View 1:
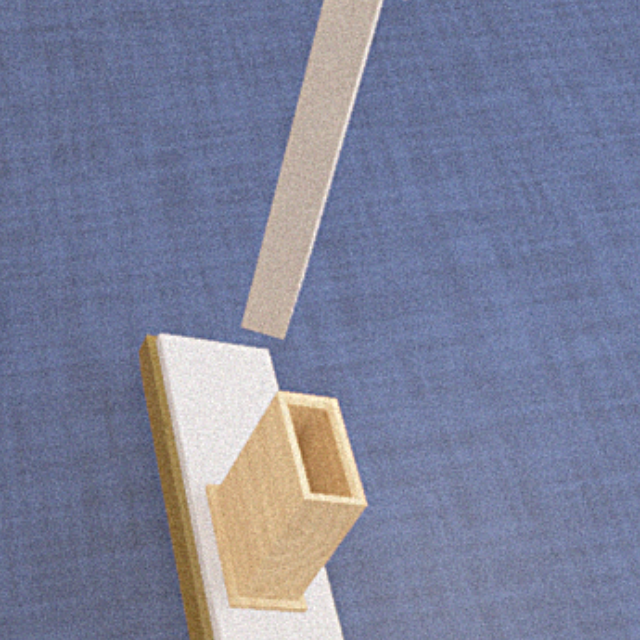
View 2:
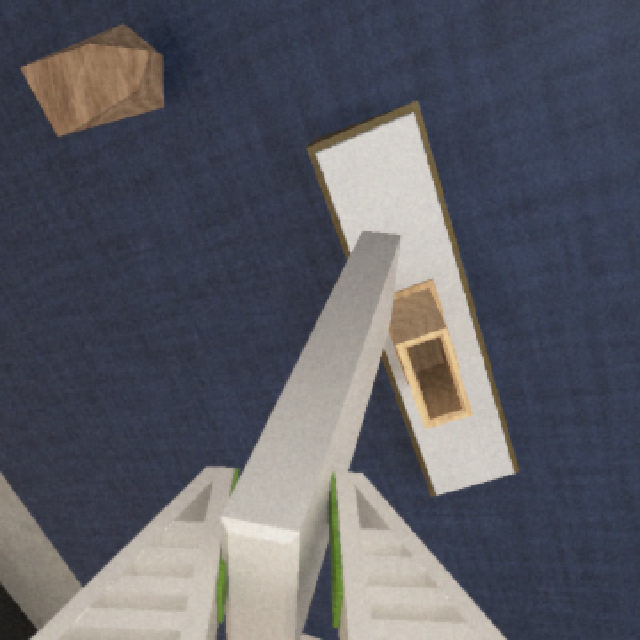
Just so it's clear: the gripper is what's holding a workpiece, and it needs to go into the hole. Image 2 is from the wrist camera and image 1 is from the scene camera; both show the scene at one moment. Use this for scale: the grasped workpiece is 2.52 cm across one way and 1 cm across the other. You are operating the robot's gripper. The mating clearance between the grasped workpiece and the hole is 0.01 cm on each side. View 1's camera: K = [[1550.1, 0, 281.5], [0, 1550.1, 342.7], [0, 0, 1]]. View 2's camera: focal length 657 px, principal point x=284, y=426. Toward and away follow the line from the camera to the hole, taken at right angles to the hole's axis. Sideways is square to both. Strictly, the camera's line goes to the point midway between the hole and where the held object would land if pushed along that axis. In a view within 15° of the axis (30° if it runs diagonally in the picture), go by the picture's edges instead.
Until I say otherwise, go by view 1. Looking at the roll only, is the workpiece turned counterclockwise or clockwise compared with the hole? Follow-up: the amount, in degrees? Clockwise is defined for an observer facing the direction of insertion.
Clockwise, 24.0°
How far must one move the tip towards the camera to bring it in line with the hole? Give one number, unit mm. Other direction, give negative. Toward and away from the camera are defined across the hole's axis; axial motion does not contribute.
28
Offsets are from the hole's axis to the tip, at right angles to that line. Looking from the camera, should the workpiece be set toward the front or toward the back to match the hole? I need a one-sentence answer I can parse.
It should be set toward the front.
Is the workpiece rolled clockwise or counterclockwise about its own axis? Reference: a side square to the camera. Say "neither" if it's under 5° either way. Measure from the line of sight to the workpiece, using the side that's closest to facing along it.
neither
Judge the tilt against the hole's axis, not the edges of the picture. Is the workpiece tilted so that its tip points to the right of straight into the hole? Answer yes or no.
yes
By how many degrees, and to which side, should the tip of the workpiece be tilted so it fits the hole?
10.2° to the left
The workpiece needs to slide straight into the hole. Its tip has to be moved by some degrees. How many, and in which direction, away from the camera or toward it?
7.3 degrees, toward the camera.
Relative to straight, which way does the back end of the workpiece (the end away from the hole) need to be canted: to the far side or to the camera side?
Far side
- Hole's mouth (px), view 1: x=320, y=447
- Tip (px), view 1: x=273, y=300
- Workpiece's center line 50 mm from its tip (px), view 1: x=319, y=132
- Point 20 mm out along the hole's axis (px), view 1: x=359, y=387
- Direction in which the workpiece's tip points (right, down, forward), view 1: [-0.19, 0.68, 0.71]
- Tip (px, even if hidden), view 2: x=377, y=277
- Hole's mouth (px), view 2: x=435, y=380
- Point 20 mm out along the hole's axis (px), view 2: x=446, y=413
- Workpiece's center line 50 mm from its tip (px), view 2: x=343, y=368
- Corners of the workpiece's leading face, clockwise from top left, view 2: x=367, y=234, x=396, y=237, x=386, y=318, x=359, y=315
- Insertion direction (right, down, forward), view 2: [0.05, -0.50, 0.87]
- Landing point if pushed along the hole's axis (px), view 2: x=375, y=271
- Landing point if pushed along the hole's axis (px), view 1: x=263, y=318
